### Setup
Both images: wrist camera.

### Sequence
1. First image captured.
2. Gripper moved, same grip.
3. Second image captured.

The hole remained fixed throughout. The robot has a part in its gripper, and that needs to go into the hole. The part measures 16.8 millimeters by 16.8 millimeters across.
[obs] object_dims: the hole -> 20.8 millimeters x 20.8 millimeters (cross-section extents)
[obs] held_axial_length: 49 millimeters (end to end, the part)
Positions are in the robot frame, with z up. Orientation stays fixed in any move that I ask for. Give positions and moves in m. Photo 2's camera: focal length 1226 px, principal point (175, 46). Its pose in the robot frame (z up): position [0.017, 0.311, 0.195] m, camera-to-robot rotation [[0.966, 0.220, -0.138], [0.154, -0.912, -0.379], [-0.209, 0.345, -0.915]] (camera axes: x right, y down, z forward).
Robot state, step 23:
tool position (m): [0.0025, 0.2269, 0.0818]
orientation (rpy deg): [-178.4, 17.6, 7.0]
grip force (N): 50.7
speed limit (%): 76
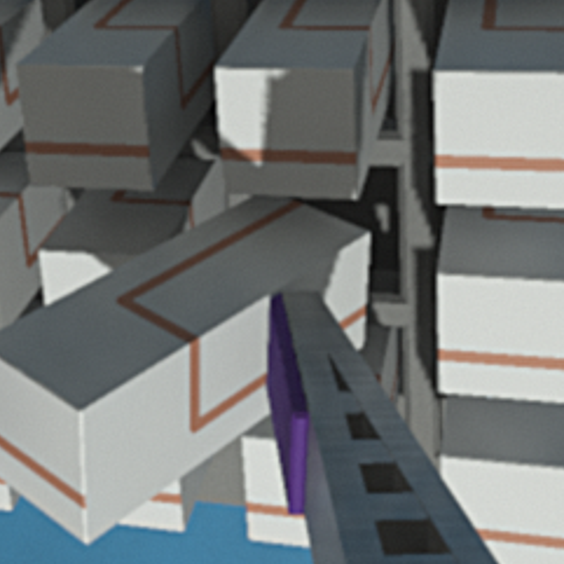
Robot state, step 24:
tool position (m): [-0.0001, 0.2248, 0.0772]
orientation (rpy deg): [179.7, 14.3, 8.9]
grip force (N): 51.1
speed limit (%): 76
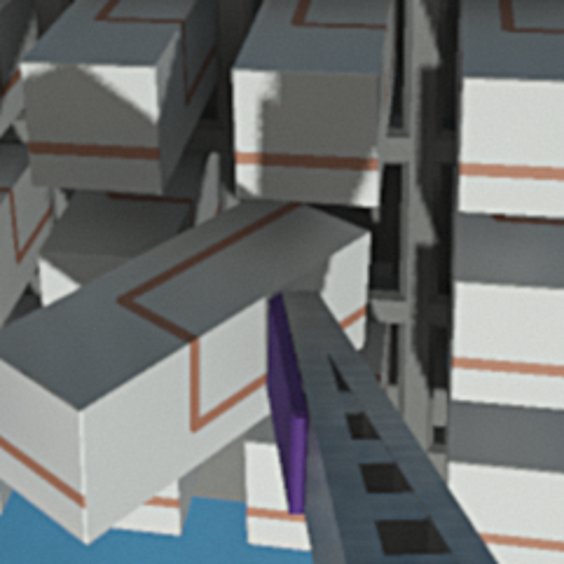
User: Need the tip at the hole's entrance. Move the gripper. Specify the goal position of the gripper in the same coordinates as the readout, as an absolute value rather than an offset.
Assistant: [0.0006, 0.2220, 0.0615]

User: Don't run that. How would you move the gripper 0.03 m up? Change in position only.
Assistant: [0.0000, 0.0000, 0.0300]

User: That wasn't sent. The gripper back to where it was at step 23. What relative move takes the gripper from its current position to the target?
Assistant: [0.0026, 0.0021, 0.0046]
